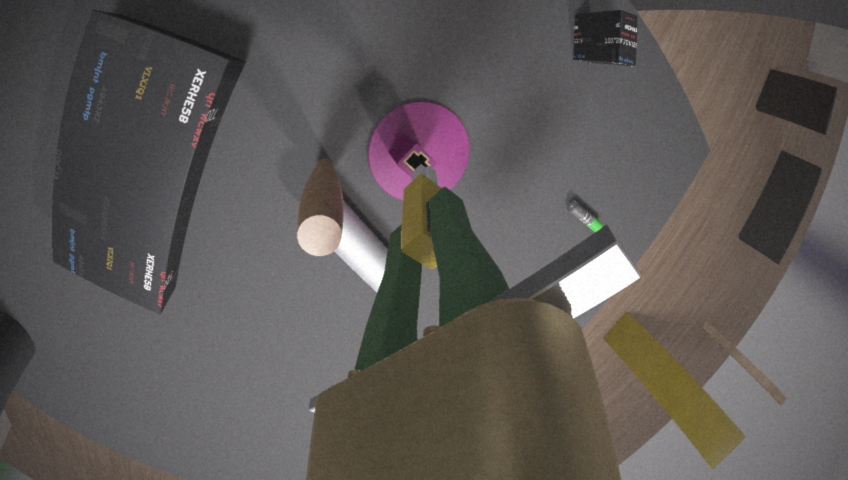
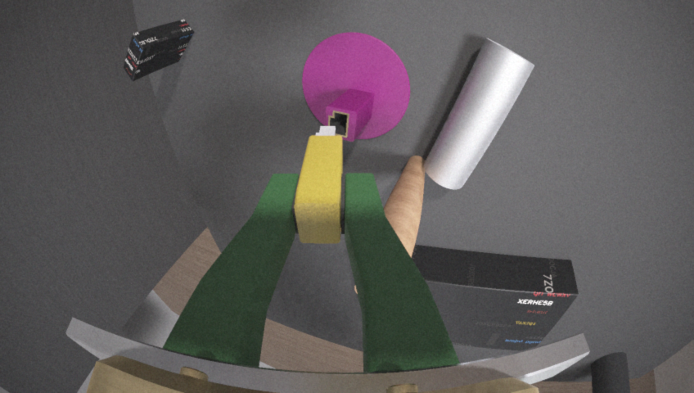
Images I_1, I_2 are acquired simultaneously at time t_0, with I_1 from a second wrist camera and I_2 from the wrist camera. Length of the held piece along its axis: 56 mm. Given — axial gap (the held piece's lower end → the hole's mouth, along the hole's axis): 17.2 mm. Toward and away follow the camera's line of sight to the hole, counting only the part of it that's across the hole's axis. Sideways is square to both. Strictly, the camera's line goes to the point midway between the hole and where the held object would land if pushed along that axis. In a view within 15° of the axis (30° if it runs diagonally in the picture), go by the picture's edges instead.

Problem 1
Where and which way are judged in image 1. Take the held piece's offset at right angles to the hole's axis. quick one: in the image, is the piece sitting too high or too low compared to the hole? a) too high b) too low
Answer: b

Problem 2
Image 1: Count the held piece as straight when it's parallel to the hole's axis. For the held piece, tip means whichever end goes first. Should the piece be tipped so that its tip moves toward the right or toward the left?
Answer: Its tip should move toward the left.

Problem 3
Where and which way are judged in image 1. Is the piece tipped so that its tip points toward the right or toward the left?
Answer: Its tip points toward the right.

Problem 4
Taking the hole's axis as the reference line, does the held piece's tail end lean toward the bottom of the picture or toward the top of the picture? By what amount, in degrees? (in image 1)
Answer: Down, 15 degrees
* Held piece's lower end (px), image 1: (425, 174)
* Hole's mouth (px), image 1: (417, 163)
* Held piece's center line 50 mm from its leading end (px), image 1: (426, 240)
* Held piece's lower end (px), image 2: (328, 137)
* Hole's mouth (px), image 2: (340, 124)
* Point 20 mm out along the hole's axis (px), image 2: (324, 141)
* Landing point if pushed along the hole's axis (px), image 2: (341, 122)
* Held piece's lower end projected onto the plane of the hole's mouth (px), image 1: (417, 165)

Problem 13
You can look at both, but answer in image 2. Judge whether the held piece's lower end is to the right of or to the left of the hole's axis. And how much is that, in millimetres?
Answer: 0 mm
